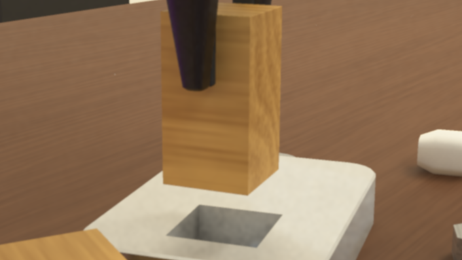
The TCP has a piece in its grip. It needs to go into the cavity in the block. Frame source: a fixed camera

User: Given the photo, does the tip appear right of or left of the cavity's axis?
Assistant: Left

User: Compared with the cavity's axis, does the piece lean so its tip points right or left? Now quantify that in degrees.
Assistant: 0°

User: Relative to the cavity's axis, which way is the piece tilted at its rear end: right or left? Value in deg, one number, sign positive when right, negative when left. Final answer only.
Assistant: 0

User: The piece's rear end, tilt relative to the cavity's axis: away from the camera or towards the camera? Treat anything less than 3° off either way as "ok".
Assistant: ok

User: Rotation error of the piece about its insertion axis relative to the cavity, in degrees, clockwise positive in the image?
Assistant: +3

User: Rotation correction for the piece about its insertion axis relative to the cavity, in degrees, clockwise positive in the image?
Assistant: -3
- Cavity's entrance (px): (226, 224)
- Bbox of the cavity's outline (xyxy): [165, 204, 282, 247]
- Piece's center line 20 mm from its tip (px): (222, 99)
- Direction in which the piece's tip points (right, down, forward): [-0.01, 0.97, 0.25]
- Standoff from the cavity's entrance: 13 mm
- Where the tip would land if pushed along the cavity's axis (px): (222, 224)
